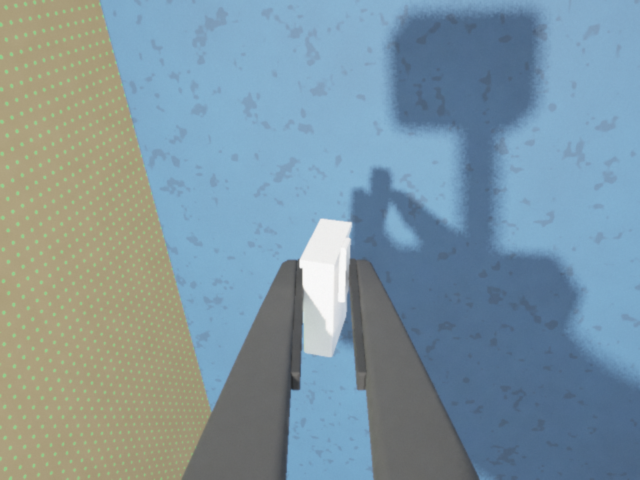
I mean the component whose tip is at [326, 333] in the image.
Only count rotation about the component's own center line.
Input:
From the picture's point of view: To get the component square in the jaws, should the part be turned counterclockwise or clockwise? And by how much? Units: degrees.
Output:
14 degrees counterclockwise
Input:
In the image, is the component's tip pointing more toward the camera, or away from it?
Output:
away
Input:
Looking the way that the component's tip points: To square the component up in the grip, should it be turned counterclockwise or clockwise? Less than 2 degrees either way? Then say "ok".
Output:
counterclockwise
